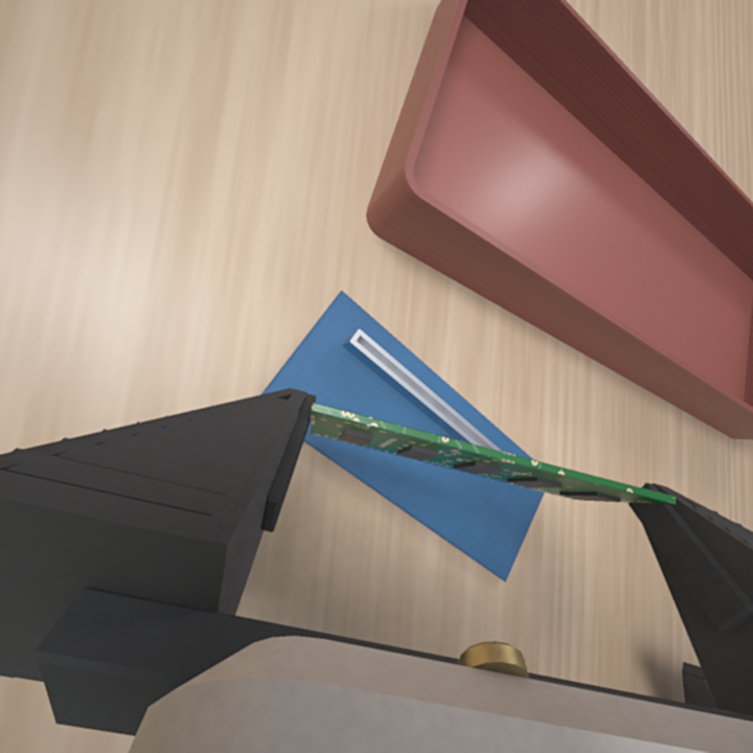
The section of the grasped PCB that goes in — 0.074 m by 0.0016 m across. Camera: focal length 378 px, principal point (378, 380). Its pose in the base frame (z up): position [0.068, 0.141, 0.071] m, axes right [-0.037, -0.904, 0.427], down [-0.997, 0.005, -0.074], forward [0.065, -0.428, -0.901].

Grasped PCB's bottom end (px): (446, 465)
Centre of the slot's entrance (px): (447, 413)
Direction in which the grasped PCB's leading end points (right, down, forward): [-0.18, 0.27, 0.95]
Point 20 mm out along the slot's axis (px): (490, 413)
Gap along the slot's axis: 14.6 mm
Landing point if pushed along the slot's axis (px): (418, 458)
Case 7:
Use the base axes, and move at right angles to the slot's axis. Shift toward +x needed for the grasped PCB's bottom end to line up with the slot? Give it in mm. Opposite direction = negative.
13.2
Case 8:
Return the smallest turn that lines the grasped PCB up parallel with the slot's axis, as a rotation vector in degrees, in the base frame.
[14, -12, 0]
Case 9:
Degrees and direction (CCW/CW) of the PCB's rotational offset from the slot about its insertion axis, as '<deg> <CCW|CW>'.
19.1 CCW
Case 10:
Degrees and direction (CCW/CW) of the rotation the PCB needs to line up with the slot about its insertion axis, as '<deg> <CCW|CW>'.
19.1 CW
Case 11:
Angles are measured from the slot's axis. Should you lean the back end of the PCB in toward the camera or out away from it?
away
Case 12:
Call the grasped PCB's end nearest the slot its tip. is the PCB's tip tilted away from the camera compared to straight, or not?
yes
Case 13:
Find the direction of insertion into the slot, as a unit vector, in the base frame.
[0.00, 0.00, -1.00]
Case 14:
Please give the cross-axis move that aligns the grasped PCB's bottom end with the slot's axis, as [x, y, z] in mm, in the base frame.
[13.2, -11.2, 0.0]
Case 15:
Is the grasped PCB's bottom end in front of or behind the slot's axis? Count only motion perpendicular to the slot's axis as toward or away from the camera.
In front
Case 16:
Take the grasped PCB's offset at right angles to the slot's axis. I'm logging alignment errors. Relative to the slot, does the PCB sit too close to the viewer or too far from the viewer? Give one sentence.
It sits too close to the viewer.
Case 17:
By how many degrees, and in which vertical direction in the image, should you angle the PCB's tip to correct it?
9.1° up
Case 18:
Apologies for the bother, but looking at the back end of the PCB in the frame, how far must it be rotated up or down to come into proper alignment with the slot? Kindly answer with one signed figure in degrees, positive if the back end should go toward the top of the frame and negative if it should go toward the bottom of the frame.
-9.1°
